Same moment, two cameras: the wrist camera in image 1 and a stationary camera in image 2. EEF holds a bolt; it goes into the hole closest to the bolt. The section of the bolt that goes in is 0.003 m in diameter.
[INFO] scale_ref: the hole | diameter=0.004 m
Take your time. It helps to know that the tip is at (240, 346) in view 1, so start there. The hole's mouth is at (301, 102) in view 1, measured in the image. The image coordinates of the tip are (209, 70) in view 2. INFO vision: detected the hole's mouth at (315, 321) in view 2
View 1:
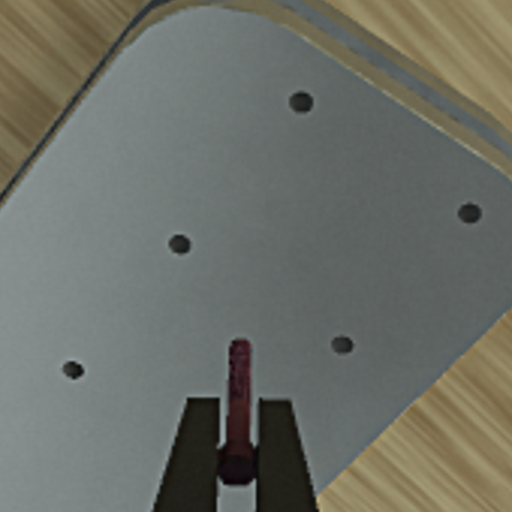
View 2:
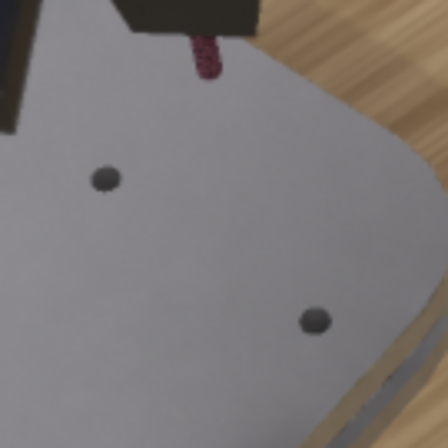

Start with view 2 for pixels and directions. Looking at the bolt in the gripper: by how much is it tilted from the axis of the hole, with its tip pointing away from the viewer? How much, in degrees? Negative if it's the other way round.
4
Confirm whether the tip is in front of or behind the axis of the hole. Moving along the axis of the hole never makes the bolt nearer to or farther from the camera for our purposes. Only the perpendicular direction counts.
behind
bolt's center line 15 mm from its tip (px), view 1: (238, 440)
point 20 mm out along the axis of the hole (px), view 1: (295, 174)
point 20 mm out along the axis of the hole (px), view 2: (305, 234)
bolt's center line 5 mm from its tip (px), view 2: (204, 46)
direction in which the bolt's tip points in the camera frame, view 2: [0.03, 0.58, 0.81]
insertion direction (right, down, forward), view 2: [0.02, 0.64, 0.77]
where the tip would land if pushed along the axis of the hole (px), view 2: (242, 278)
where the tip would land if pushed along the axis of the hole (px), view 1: (264, 152)
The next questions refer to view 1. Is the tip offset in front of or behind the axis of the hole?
behind
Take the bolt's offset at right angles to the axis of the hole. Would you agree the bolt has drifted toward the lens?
No
